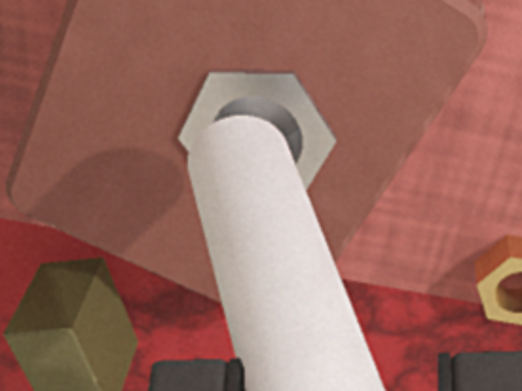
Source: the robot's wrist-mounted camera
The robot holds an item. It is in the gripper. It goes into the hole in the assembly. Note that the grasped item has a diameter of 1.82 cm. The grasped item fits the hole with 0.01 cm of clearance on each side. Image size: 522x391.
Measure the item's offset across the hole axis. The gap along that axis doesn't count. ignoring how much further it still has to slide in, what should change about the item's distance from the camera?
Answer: make it farther
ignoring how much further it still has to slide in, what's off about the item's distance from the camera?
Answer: it's too close
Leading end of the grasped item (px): (238, 161)
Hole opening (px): (257, 139)
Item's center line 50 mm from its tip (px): (303, 360)
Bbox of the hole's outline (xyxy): [211, 96, 302, 180]
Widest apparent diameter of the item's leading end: 102 px
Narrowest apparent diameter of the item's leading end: 86 px
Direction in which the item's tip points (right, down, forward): [-0.28, -0.71, 0.64]
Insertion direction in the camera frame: [0.03, -0.67, 0.74]
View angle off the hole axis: 28.8 degrees
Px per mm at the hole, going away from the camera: 4.5
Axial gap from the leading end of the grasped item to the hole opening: 19.5 mm
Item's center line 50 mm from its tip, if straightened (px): (187, 343)
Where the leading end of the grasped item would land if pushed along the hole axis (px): (252, 111)
